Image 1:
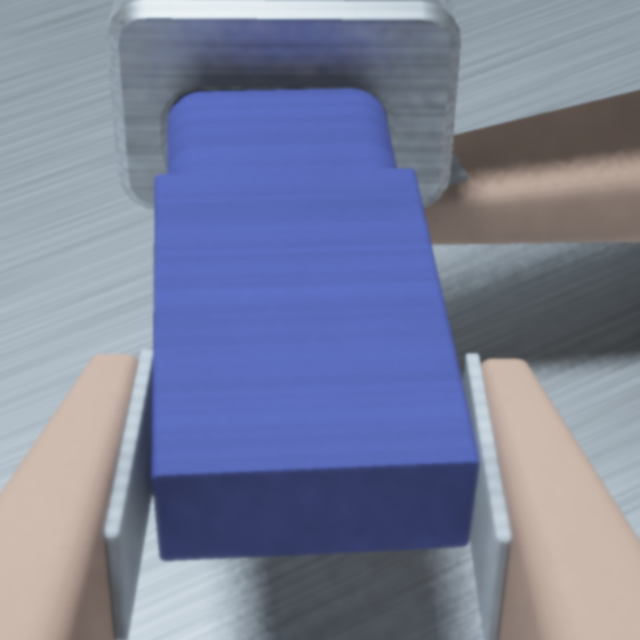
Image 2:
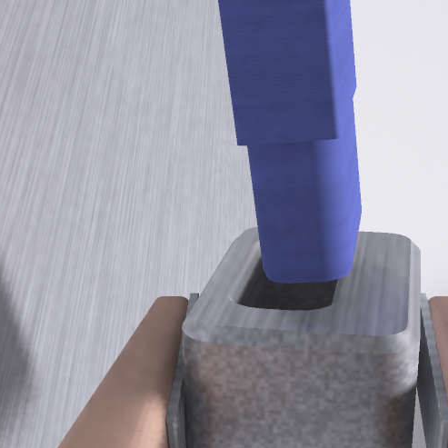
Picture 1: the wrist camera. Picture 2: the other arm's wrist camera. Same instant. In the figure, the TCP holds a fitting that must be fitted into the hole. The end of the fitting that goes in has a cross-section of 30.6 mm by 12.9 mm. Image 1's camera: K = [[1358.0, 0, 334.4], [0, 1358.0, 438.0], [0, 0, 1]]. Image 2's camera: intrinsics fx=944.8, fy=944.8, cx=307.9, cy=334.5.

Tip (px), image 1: (276, 128)
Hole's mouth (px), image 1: (278, 139)
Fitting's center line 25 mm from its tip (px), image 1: (288, 235)
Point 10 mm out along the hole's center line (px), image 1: (278, 171)
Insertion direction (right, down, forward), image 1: [-0.04, -0.63, 0.78]
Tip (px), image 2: (316, 245)
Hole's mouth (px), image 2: (292, 269)
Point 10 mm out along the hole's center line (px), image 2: (293, 206)
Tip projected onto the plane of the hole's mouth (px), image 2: (315, 270)
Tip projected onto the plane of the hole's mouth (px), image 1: (276, 116)
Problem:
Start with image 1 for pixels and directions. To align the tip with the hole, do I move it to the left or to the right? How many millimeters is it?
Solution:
0.2 mm right
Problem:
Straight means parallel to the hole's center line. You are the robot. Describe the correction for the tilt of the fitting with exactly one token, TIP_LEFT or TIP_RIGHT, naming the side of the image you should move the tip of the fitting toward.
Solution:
TIP_RIGHT
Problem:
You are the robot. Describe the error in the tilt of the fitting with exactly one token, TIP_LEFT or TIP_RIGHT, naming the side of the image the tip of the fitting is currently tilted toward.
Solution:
TIP_LEFT
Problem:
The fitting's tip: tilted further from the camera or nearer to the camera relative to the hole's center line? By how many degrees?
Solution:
7° nearer
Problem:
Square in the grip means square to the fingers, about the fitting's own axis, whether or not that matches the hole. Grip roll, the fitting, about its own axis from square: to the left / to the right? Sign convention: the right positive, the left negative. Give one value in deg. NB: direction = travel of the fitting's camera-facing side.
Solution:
0
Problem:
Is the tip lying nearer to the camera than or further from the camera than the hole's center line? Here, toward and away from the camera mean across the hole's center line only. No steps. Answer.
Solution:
Nearer
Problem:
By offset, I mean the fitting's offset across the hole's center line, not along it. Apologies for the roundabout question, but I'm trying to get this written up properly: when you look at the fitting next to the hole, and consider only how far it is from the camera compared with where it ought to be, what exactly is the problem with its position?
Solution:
It's too close to the camera
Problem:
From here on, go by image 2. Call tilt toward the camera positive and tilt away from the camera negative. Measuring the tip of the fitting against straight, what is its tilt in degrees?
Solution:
-2°
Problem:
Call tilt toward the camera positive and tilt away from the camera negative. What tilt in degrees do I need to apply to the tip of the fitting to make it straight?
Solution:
+2°
